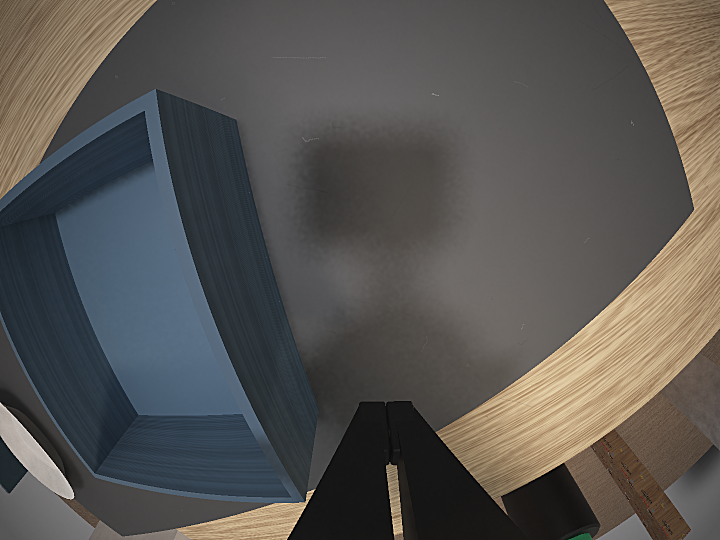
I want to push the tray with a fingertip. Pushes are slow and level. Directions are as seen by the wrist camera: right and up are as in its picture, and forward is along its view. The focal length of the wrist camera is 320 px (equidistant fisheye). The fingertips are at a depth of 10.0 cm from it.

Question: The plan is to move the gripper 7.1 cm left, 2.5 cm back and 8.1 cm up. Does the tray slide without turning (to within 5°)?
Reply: No
